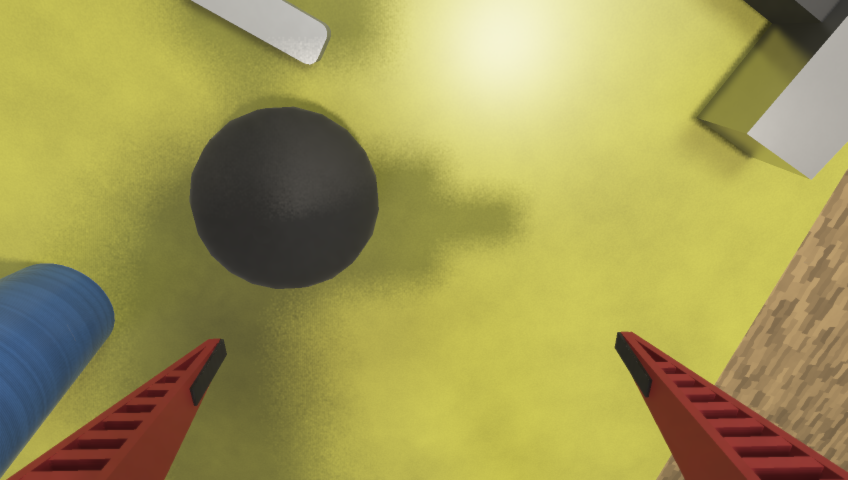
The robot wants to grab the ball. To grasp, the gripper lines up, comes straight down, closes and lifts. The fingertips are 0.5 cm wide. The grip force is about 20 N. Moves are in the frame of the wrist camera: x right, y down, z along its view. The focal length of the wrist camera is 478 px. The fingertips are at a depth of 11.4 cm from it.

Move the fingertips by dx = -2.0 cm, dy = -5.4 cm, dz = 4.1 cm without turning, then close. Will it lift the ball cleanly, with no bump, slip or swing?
No.

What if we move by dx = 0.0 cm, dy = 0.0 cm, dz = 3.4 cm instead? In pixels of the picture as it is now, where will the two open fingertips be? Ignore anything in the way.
(271, 322) and (571, 317)

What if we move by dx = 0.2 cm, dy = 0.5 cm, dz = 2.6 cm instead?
(268, 344) and (586, 338)
